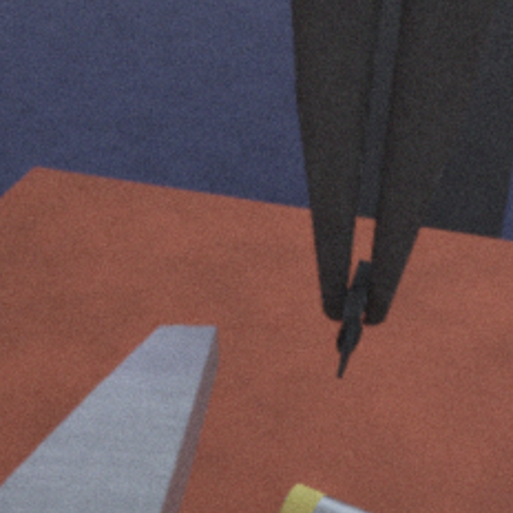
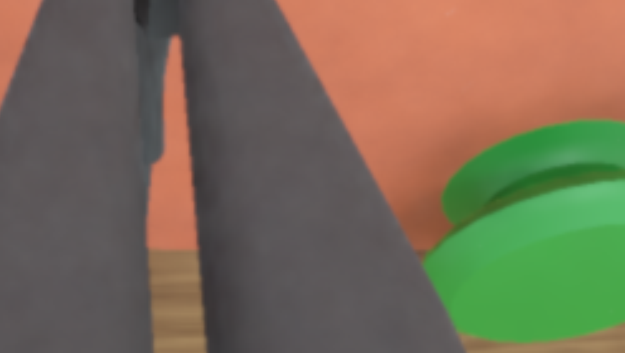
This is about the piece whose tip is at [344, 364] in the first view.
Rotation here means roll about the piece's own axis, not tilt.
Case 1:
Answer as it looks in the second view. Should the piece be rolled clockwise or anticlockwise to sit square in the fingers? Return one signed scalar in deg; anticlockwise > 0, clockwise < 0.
-12
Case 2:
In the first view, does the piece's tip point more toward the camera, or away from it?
toward
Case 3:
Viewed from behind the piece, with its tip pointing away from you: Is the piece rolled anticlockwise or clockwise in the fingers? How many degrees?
12 deg anticlockwise
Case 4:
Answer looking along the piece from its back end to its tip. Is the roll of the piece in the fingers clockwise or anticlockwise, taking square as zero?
anticlockwise
